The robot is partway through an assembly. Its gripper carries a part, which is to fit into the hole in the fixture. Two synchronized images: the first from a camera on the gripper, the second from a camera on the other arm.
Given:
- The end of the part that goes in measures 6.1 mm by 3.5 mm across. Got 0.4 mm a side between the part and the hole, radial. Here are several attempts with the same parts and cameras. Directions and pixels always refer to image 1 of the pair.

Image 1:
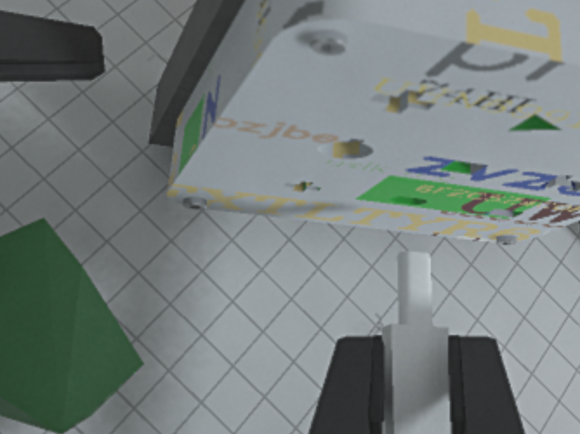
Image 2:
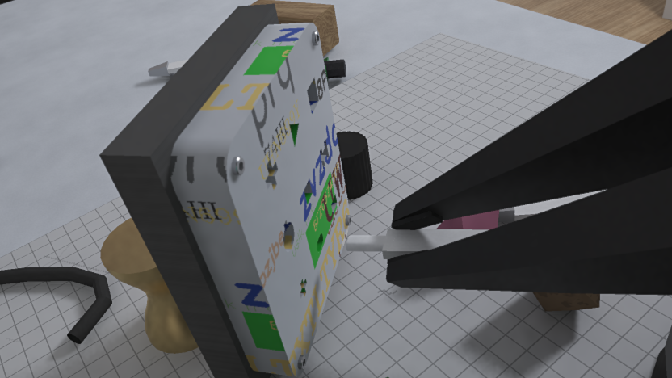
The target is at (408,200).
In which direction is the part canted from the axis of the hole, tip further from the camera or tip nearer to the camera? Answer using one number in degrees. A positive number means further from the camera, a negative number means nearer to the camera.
3

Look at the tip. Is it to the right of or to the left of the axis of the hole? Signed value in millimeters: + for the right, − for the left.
1.1

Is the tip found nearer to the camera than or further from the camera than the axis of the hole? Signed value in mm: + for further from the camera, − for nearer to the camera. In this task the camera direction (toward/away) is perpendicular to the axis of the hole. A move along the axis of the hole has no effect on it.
1.7

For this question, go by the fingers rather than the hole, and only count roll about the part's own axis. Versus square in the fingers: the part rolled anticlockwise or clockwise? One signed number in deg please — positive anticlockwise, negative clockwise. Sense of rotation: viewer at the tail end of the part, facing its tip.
-29

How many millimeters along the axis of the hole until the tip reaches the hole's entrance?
9.1 mm

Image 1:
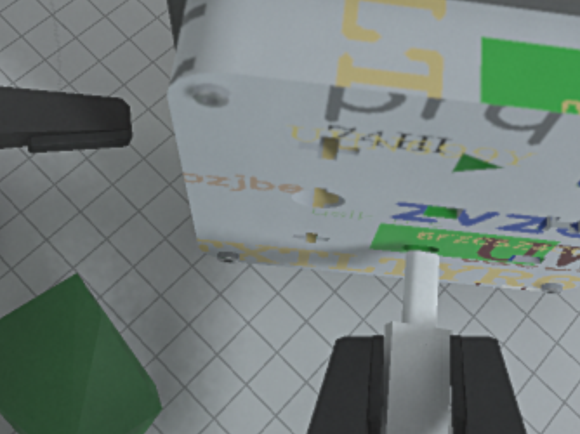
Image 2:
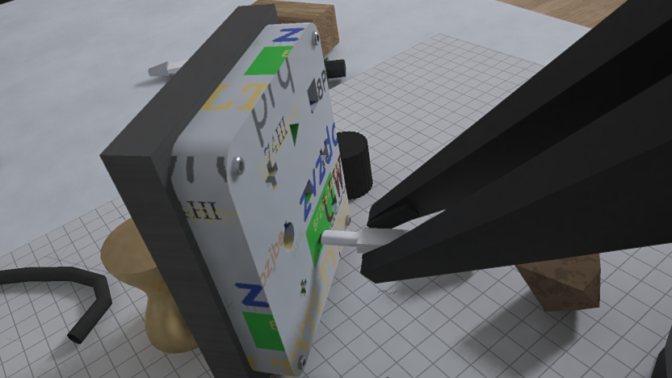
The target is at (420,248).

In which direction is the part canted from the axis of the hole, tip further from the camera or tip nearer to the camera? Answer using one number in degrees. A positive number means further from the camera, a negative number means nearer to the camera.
0

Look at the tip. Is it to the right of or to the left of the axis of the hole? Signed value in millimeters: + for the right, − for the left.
0.5

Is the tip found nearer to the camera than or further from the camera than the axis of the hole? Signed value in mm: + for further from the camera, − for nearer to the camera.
-2.6

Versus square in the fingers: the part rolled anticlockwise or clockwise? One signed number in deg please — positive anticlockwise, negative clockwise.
-25

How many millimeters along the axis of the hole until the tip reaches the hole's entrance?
1.7 mm

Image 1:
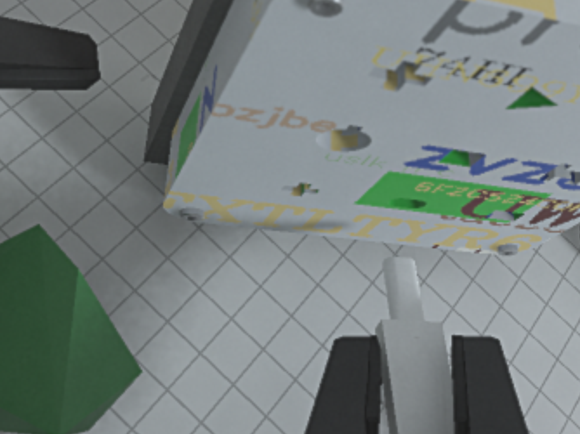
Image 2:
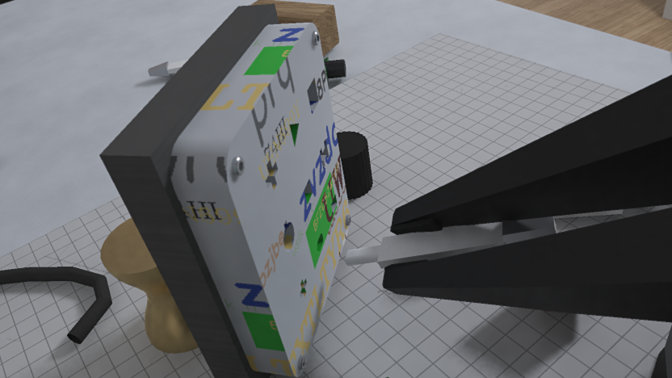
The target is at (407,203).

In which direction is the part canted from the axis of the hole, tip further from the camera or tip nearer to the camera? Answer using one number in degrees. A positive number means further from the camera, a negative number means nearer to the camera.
15

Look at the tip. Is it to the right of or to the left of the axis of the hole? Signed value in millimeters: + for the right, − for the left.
-1.8

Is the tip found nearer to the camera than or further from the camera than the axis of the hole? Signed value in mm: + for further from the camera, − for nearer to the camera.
7.9

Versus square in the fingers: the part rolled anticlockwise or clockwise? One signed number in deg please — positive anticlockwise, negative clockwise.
-22

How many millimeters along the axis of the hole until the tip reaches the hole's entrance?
8.1 mm
